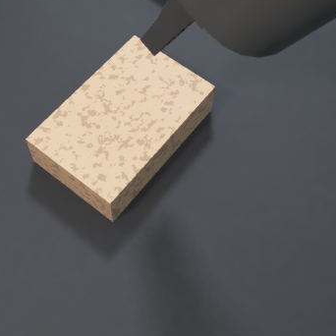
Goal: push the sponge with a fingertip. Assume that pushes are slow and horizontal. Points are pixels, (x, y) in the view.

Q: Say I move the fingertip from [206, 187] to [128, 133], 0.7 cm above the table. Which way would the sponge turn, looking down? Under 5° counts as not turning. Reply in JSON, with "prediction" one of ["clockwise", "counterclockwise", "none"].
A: {"prediction": "none"}

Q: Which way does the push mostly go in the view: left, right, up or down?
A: left
